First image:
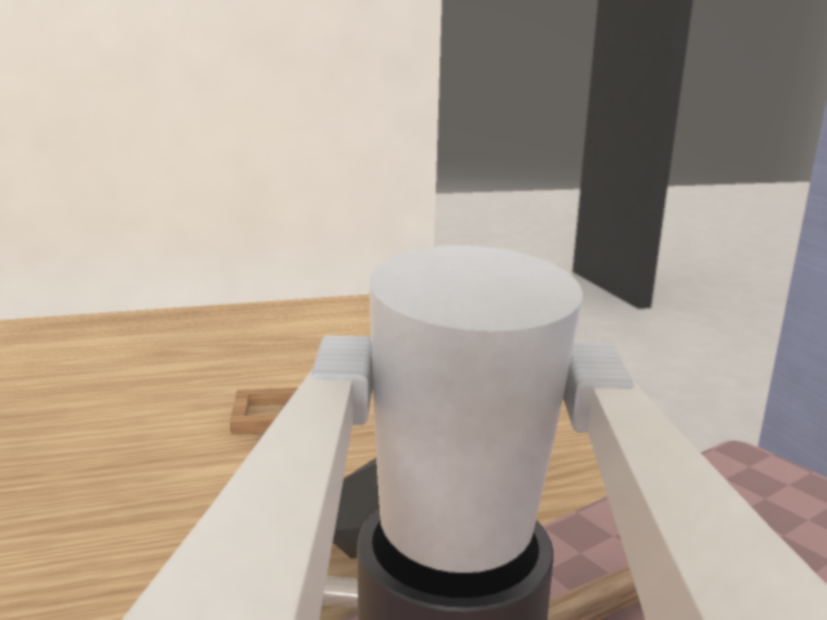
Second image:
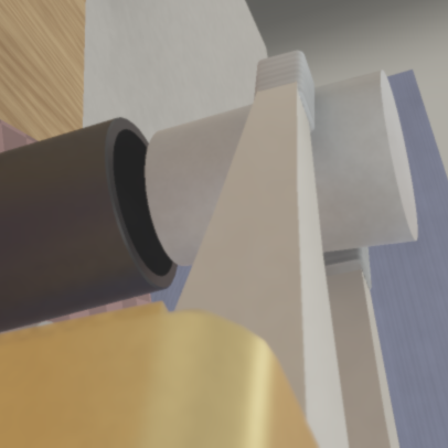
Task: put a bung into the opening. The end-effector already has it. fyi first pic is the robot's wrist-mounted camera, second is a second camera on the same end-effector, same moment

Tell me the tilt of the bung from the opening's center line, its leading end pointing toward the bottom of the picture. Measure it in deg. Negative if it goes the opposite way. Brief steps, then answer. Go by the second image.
Leading end at (174, 197)
30 mm back along its center line: (319, 169)
If it were straight, that would be at (318, 157)
The difference has a component of 12.5 px toward the bottom of the picture
At about 5.18 px/mm, that's 12.5 / 5.18 = 2.4 mm
Its back end leans asin(2.4 / 30) = 5° that way, so its leading end points toward the top of the picture
Final answer: -5
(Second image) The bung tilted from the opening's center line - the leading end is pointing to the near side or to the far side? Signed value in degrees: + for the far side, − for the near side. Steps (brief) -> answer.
Leading end at (174, 197)
30 mm back along its center line: (319, 169)
If it were straight, that would be at (318, 157)
The difference has a component of 1.3 px to the near side
At about 0.54 px/mm, that's 1.3 / 0.54 = 2.4 mm
Its back end leans asin(2.4 / 30) = 5° that way, so its leading end points to the far side
Final answer: +5
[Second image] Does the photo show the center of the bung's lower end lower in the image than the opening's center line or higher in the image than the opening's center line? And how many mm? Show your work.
Leading end at (174, 197), opening at (145, 201)
Gap along the axis ≈ 6.3 mm
Pushed straight in, it lands at (145, 205)
Its miss has a component of 3.5 px toward the bottom of the picture
Scale that way ≈ 4.95 px/mm
Offset = 3.5 / 4.95 = 0.7 mm
Final answer: 0.7 mm lower
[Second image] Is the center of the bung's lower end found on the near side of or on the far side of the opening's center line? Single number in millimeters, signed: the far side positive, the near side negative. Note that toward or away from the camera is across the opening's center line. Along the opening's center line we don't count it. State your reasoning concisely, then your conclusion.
The second image: leading end at (174, 197), opening at (145, 201)
The first image: leading end at (456, 515), opening at (455, 540)
Let g be the gap along the axis, d the offset away from the second image's camera, and s the offset downward in the second image
s ≈ 0.7 mm
In the second image it looks 5.7 mm out along the axis: 0.95 g + 0.31 d = 5.7
In the first image it looks 0.1 mm across the axis (right is positive): 0.53 d + 0.85 s = 0.1
Solving: g = 6.3 mm, d = -0.9 mm
Final answer: -0.9
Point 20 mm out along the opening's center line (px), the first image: (459, 444)
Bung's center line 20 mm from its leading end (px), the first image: (464, 422)
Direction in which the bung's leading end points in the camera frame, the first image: [-0.04, 0.90, 0.44]
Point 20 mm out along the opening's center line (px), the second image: (238, 175)
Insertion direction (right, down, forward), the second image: [-0.95, 0.27, 0.16]
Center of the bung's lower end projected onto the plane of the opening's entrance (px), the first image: (455, 544)
